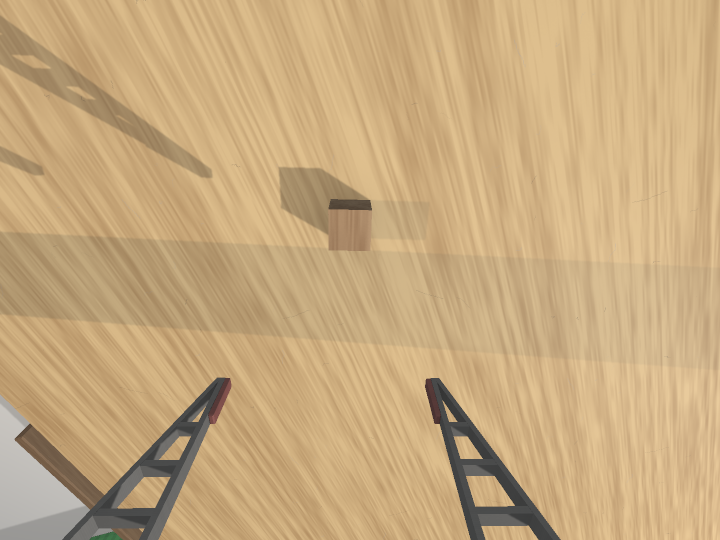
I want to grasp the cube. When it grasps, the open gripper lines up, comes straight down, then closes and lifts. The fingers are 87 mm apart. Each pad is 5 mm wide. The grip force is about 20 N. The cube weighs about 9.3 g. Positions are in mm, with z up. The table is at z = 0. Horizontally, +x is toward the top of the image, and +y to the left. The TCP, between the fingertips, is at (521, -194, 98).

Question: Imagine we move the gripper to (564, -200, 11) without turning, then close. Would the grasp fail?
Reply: No
